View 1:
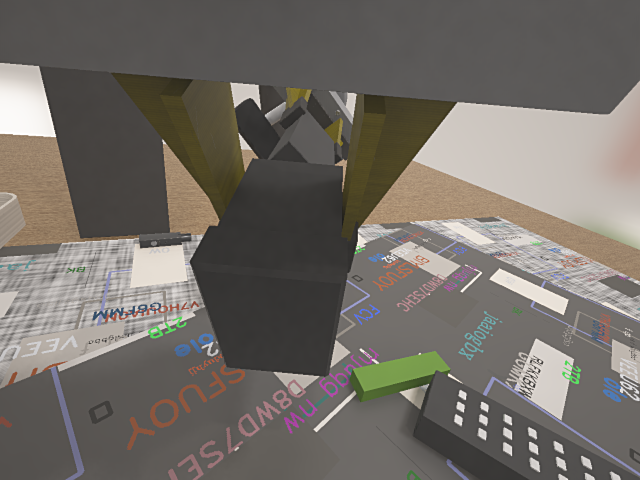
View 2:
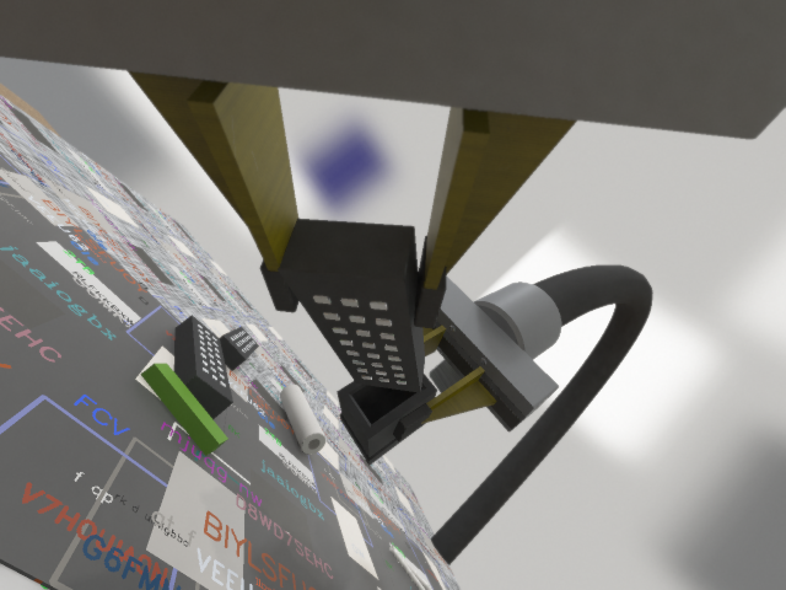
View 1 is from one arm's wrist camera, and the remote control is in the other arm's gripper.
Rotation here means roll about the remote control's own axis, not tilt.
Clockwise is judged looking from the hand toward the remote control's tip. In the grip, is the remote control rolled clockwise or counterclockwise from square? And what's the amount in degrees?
Clockwise, 4 degrees
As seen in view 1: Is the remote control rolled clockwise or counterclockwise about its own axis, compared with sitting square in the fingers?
Counterclockwise
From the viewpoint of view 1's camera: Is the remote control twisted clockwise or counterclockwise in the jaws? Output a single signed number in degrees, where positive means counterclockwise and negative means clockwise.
+4
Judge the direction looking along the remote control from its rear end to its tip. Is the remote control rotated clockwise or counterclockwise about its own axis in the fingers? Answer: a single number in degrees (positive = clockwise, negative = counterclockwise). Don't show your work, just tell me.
+4
